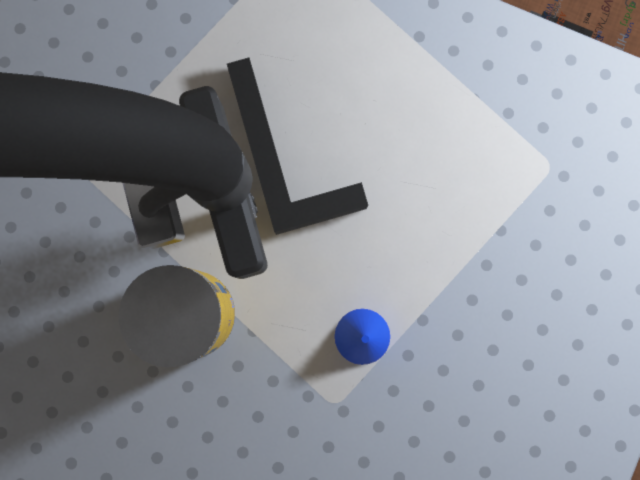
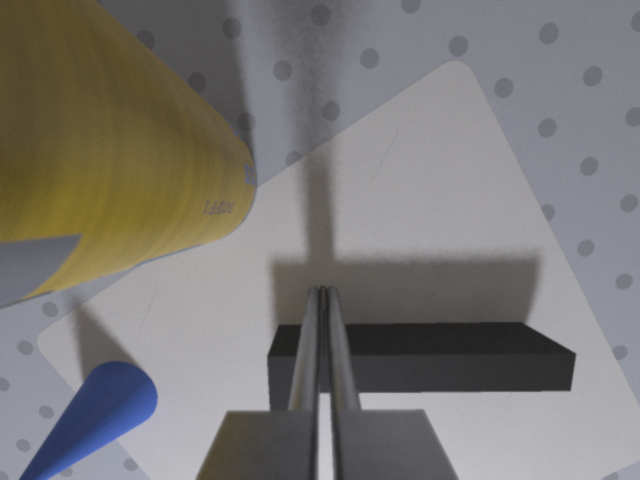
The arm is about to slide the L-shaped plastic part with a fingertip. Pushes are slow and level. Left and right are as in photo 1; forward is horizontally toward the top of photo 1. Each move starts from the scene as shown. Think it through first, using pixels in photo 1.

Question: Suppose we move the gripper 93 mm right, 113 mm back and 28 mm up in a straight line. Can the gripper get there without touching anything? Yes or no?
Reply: Path of the gripper's tip: [243, 208] to [356, 345]
Height above the table: 18 mm to 46 mm
After 22 mm, a finger hits the L-shaped plastic part at [272, 224].
Answer: No

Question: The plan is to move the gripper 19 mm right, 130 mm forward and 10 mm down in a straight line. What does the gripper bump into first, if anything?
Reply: Path of the gripper's tip: [243, 208] to [267, 58]
Height above the table: 18 mm to 8 mm
After 22 mm, a finger hits the L-shaped plastic part at [259, 178].
Answer: The L-shaped plastic part
